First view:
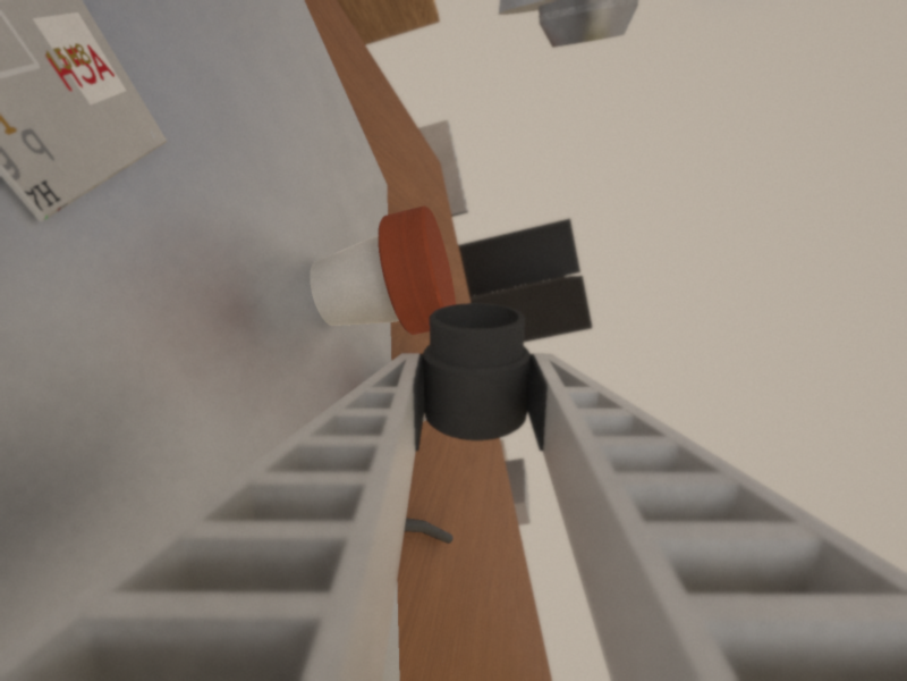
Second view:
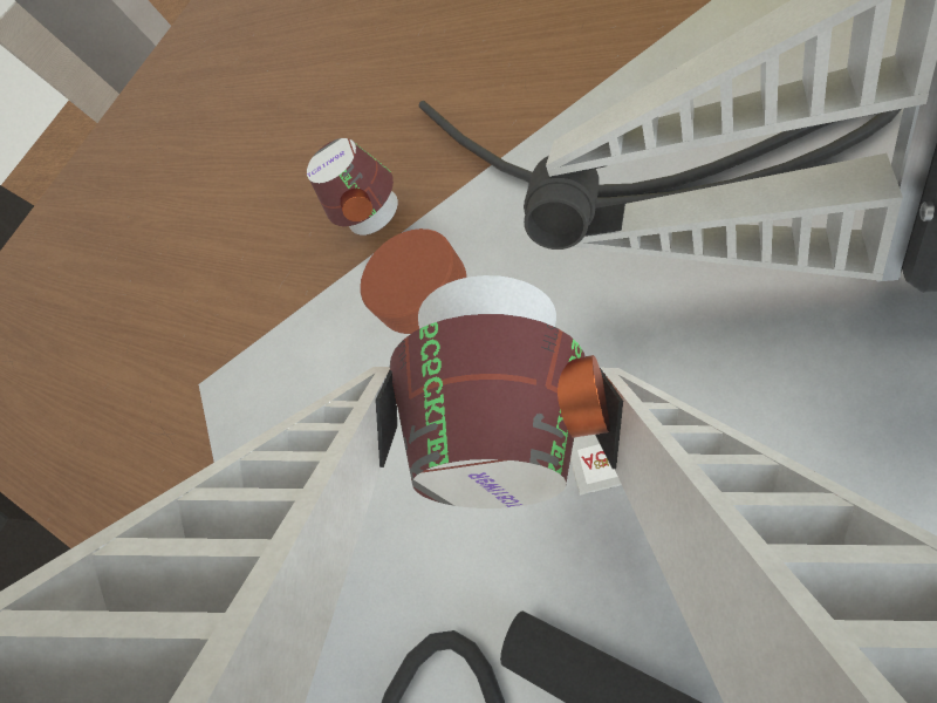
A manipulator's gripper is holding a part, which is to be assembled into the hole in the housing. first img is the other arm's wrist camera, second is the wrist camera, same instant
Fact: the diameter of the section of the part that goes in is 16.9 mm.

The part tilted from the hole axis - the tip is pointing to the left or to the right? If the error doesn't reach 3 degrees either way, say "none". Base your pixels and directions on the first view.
right

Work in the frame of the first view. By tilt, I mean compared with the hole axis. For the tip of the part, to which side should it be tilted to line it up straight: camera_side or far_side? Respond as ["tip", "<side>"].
["tip", "camera_side"]

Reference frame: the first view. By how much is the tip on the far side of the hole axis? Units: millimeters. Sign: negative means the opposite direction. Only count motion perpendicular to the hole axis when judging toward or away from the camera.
+6.5

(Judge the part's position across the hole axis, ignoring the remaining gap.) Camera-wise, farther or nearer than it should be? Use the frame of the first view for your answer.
Farther

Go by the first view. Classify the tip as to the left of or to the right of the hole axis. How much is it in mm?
18.9 mm right

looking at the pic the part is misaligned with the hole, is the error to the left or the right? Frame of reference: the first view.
to the right
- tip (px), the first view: (587, 41)
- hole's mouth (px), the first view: (476, 315)
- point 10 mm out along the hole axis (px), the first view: (477, 268)
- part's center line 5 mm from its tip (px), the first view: (587, 8)
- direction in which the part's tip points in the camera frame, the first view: [0.15, 0.85, 0.51]
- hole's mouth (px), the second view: (555, 225)
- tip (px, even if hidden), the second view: (486, 299)
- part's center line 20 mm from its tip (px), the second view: (487, 372)
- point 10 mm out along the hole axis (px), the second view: (550, 246)
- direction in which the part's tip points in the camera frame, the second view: [0.01, -0.84, 0.54]
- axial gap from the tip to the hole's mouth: 50.9 mm
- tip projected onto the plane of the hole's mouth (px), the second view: (524, 174)
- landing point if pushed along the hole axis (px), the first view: (565, 310)
